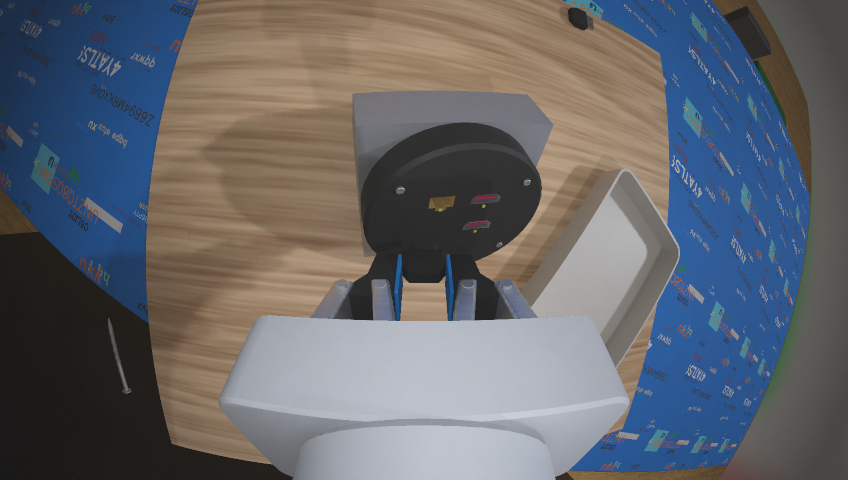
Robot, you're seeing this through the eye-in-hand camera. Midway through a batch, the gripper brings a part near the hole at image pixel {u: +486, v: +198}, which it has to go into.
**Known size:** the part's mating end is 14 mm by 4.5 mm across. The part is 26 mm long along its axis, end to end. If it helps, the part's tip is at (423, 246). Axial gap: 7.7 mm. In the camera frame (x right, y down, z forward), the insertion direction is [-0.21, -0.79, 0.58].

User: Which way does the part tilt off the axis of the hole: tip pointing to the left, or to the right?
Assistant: right
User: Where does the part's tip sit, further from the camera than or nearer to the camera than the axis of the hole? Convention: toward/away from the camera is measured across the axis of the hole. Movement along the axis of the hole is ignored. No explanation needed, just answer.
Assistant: further
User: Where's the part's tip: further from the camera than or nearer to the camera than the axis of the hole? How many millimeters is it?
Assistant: further, 10 mm
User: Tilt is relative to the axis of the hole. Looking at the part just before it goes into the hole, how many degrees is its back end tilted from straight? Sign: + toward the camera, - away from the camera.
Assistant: +24°
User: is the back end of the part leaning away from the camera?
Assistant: no
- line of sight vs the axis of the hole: 52°
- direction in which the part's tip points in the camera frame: [0.00, -0.53, 0.85]
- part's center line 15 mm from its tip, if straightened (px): (430, 270)
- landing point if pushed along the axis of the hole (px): (420, 234)
